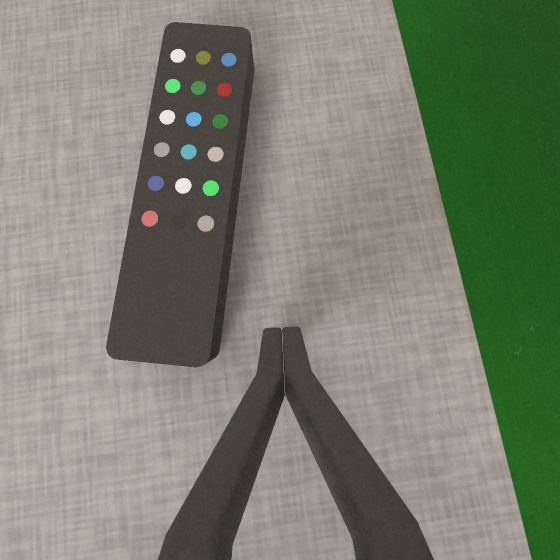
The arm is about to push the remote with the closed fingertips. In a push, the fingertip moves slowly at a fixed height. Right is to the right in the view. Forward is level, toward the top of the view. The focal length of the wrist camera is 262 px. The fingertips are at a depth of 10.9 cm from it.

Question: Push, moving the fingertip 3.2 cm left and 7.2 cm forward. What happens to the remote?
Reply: It slides along with almost no turn.

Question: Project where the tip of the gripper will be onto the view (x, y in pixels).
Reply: (211, 180)

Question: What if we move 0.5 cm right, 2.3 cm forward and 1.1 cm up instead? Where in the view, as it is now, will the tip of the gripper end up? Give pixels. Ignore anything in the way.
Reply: (295, 284)

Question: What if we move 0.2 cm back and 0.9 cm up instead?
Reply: (282, 350)

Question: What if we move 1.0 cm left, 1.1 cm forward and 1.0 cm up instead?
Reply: (257, 315)

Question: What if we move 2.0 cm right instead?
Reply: (329, 342)

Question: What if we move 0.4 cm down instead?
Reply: (282, 340)
